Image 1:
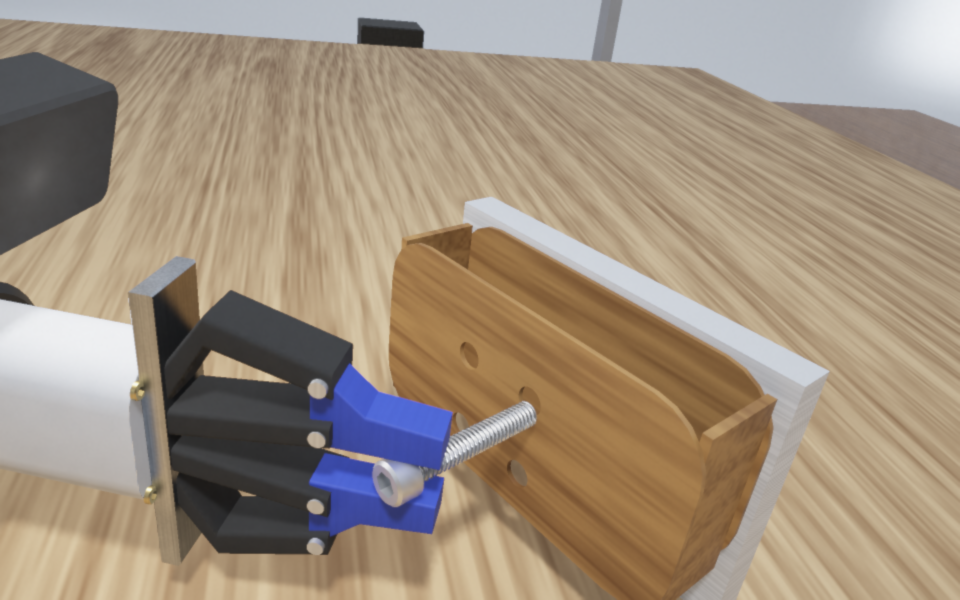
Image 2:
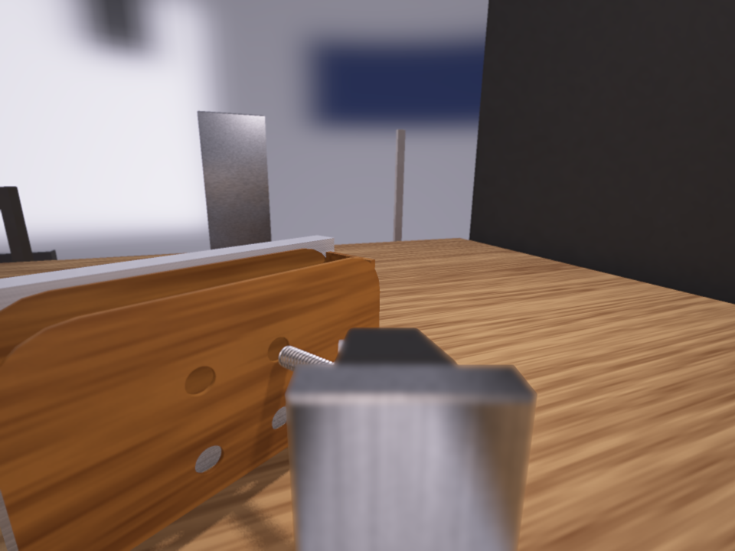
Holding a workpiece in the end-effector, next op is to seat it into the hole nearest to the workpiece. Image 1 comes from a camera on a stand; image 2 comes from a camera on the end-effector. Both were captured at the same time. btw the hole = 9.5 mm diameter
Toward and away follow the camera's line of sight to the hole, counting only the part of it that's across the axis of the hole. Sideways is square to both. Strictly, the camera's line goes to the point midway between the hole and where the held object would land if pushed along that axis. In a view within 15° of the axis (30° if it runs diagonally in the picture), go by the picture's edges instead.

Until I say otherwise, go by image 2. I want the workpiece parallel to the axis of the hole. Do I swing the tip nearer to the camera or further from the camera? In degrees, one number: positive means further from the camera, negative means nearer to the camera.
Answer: 1

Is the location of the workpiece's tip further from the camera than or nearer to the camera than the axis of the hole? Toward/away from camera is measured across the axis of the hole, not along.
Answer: Further

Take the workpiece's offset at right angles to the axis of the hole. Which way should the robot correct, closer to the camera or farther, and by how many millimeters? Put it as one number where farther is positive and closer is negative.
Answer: -2.9 mm

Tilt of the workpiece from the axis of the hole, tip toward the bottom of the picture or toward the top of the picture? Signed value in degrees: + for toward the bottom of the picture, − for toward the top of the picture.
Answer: 2

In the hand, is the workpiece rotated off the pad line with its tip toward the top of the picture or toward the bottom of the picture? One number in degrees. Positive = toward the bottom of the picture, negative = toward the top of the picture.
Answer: 0

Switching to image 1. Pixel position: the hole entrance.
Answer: (529, 401)

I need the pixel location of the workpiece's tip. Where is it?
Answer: (527, 413)

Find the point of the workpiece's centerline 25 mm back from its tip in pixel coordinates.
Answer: (466, 444)

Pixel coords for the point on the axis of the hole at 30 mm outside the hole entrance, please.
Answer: (451, 436)

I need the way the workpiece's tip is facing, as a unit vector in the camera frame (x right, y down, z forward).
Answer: [0.73, -0.25, 0.64]

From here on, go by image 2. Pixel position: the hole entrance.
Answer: (278, 349)

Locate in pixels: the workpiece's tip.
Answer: (286, 355)

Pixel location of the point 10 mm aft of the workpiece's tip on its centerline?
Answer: (304, 363)

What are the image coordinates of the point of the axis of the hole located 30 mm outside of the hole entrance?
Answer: (337, 378)

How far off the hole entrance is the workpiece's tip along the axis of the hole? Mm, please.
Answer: 1.8 mm

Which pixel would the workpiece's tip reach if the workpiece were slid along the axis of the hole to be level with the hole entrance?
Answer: (283, 354)

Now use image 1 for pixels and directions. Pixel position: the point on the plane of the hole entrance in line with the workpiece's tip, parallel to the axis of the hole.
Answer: (532, 411)

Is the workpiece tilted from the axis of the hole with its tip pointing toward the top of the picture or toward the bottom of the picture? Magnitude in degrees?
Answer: 1° up
